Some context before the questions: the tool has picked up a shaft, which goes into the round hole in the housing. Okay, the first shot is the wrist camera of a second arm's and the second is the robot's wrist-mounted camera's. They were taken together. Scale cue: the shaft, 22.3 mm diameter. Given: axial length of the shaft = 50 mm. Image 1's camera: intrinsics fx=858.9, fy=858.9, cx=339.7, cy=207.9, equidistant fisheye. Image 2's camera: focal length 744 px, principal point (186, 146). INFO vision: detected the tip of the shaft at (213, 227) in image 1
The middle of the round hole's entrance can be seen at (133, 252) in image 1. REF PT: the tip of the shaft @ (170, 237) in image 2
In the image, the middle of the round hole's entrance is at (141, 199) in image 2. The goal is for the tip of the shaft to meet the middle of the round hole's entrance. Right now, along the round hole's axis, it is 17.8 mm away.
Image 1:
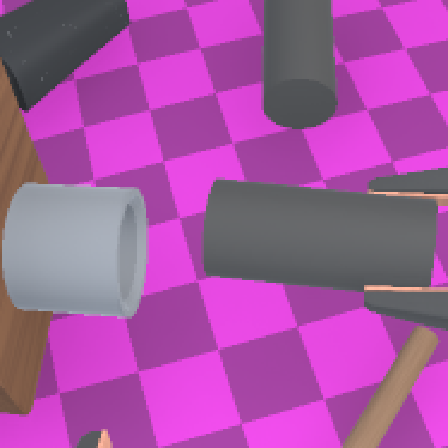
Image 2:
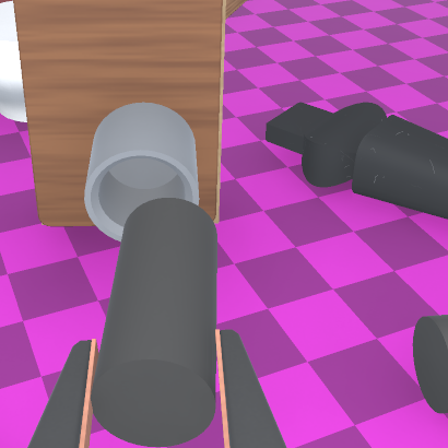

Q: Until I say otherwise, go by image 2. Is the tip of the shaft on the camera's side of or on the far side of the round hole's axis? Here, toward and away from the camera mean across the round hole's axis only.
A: Camera's side

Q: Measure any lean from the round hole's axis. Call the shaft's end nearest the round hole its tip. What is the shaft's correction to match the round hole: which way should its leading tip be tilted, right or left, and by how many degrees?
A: Left, 4 degrees
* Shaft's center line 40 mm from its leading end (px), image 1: (389, 245)
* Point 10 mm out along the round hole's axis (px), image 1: (176, 255)
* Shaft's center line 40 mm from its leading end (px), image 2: (157, 364)
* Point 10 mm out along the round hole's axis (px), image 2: (140, 222)
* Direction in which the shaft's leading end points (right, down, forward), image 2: [0.04, -0.49, 0.87]
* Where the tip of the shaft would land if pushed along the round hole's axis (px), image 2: (169, 194)
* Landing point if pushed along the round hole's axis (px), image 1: (137, 223)
